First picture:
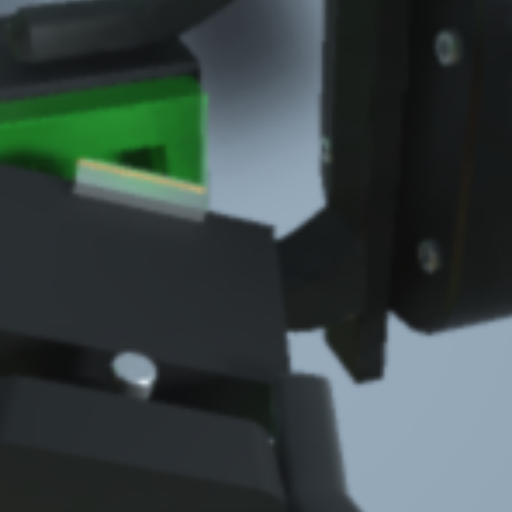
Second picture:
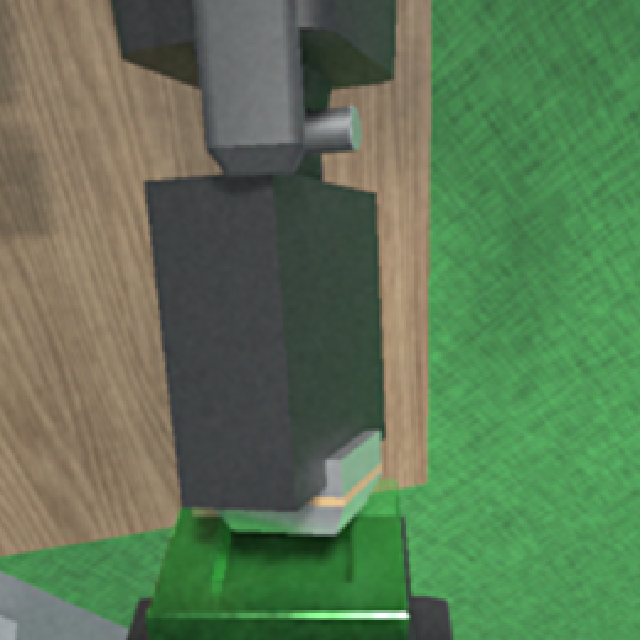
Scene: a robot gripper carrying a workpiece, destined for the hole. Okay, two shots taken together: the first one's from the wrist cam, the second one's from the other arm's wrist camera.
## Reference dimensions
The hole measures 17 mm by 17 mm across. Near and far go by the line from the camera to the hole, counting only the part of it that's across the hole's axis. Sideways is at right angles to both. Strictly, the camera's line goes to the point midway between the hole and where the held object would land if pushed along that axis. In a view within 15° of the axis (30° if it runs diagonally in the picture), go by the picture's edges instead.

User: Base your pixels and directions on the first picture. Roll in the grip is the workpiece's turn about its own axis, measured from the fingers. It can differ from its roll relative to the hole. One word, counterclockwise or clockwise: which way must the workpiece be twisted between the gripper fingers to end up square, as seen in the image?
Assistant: counterclockwise
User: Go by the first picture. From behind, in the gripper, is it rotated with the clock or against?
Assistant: with
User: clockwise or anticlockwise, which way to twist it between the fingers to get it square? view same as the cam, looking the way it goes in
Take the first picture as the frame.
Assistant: anticlockwise
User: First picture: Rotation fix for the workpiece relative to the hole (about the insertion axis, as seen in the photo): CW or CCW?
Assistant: CCW
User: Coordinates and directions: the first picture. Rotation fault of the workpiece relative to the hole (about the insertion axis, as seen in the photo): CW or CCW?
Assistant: CW
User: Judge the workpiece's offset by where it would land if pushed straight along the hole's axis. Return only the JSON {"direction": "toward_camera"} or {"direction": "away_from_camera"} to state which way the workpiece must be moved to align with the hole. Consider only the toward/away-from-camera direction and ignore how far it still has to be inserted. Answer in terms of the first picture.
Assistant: {"direction": "away_from_camera"}
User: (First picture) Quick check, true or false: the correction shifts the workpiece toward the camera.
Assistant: False
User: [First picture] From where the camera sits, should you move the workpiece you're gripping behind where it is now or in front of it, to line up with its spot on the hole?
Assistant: Behind
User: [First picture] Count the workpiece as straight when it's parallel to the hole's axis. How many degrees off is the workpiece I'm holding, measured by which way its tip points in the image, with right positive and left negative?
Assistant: 17°
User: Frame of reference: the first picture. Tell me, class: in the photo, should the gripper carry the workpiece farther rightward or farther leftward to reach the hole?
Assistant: It should carry it farther leftward.
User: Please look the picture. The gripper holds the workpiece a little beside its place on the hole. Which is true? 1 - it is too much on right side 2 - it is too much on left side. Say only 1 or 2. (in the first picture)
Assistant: 1
